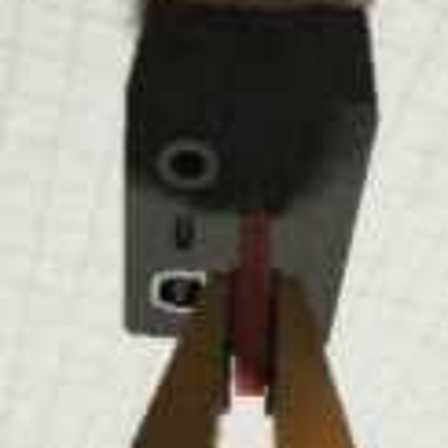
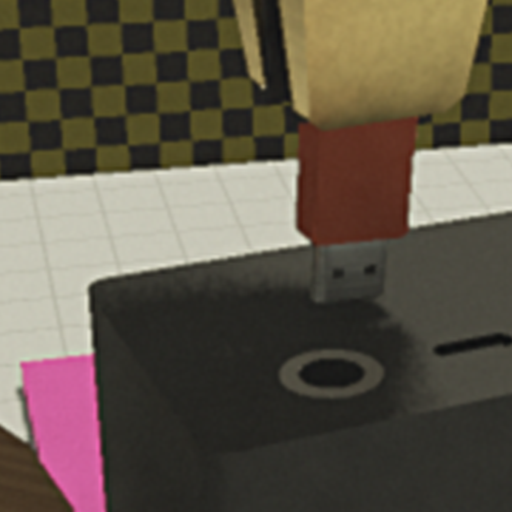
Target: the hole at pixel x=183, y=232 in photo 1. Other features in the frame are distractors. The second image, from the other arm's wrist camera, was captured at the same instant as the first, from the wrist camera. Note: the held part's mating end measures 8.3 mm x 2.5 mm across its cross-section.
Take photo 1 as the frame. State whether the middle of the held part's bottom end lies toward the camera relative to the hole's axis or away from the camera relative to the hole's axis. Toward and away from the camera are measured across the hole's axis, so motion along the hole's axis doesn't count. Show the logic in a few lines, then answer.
Photo 1: tip at [255, 208], hole at [183, 232]
Photo 2: tip at [347, 296], hole at [474, 345]
Let g be the gap along the axis, d the offset away from photo 1's camera, and s the offset to the right in photo 1
s ≈ 12.2 mm
In photo 1 it looks -5.8 mm out along the axis: 0.68 g + 0.73 d - 0.04 s = -5.8
In photo 2 it looks -13.5 mm across the axis (right is positive): 0.9 d - 0.44 s = -13.5
Solving: g = 1.9 mm, d = -9.0 mm
Final answer: toward
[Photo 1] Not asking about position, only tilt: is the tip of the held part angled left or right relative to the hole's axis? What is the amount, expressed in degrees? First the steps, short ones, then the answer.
Tip at [255, 208]
30 mm back along its center line: [251, 349]
If it were straight, that would be at [247, 338]
The difference has a component of 5.6 px right
At about 6.57 px/mm, that's 5.6 / 6.57 = 0.9 mm
Its tail end leans asin(0.9 / 30) = 2° that way, so its tip points left
Final answer: 2 degrees left
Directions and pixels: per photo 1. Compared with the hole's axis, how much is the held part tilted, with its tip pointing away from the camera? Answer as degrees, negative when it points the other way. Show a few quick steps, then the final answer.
Tip at [255, 208]
30 mm back along its center line: [251, 349]
If it were straight, that would be at [247, 338]
The difference has a component of 11.2 px away from the camera
At about 4.36 px/mm, that's 11.2 / 4.36 = 2.6 mm
Its tail end leans asin(2.6 / 30) = 5° that way, so its tip points toward the camera
Final answer: -5
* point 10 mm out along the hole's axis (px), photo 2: [476, 256]
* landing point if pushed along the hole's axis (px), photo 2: [347, 312]
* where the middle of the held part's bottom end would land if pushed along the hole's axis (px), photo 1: [255, 201]
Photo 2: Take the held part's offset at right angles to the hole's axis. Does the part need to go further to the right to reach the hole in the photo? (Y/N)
Y
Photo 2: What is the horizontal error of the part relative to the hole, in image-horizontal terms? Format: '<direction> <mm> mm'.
left 13.2 mm
